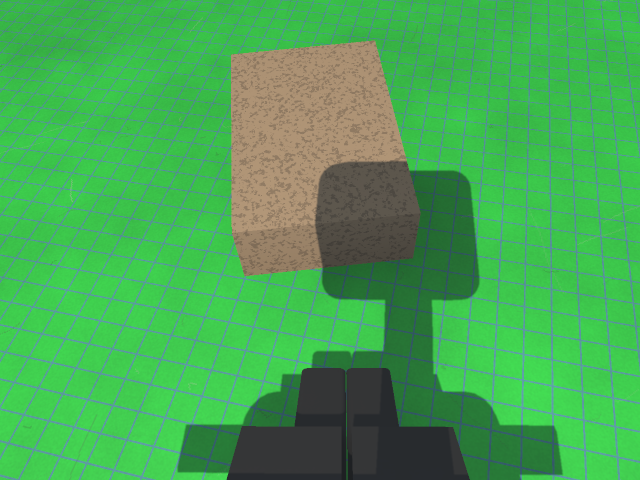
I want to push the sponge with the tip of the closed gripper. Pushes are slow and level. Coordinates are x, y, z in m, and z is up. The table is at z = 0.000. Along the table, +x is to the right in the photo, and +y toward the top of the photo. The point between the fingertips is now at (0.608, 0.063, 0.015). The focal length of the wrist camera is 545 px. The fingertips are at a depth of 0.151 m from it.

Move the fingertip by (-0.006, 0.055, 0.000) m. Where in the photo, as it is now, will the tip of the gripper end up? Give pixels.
(324, 224)

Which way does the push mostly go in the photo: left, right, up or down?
up

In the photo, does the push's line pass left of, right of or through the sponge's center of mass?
Through it

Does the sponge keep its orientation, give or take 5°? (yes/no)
yes

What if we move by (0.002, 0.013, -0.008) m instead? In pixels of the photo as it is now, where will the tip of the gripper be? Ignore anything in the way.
(350, 349)

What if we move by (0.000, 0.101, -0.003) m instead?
(338, 133)

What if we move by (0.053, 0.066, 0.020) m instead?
(507, 150)

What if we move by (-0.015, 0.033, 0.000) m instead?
(294, 279)
